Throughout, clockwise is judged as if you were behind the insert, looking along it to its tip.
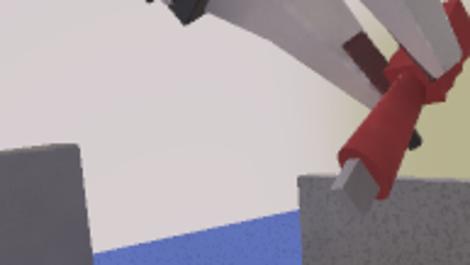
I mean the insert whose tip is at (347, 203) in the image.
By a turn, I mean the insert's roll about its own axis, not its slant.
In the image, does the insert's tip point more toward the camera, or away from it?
Toward

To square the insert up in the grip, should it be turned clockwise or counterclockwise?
Clockwise

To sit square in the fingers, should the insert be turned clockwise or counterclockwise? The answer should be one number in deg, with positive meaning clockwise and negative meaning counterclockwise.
28
